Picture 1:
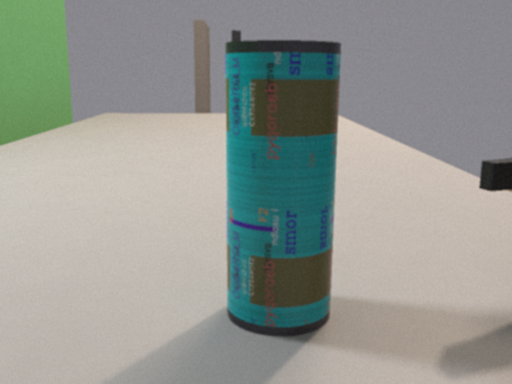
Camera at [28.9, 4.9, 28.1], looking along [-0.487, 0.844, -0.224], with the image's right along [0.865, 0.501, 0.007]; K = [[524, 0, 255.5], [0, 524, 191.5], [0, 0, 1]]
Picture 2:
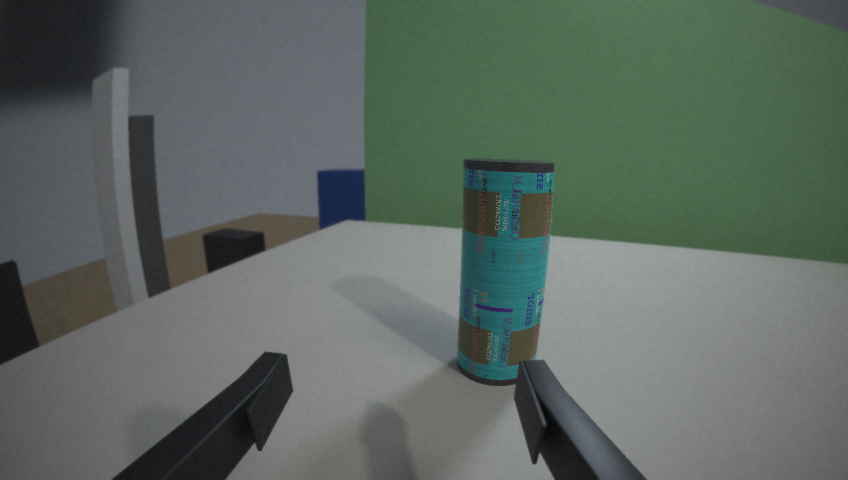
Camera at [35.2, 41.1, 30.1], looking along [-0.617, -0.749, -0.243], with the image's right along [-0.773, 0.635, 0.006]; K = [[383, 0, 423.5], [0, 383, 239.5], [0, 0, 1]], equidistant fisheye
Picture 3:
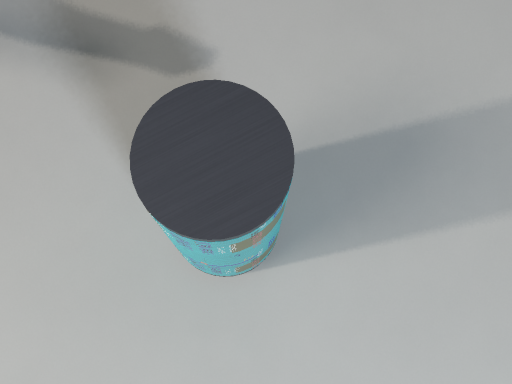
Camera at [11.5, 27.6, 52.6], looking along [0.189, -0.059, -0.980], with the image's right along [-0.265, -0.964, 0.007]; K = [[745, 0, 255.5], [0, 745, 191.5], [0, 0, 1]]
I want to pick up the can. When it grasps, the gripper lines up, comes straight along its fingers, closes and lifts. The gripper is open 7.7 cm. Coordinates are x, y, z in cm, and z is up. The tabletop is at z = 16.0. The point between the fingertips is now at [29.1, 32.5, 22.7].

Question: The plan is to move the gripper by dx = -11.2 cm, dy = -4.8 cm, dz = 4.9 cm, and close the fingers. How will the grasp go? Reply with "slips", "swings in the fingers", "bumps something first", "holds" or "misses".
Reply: holds

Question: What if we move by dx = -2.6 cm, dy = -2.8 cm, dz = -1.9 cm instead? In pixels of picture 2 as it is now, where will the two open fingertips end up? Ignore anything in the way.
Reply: [327, 362] and [499, 366]

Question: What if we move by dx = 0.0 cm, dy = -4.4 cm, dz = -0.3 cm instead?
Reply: [256, 332] and [430, 341]

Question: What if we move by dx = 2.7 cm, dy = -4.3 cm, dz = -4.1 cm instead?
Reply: [220, 416] and [382, 437]

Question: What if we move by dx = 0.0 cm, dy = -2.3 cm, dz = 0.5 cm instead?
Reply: [268, 334] and [469, 343]

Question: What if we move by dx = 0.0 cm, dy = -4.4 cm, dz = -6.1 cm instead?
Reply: [278, 430] and [429, 442]

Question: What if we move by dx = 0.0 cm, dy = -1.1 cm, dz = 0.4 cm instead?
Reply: [278, 349] and [493, 357]

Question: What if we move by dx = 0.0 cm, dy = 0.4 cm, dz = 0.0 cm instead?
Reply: [294, 377] and [524, 384]

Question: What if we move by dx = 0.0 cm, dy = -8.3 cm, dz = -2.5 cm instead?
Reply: [243, 339] and [380, 349]
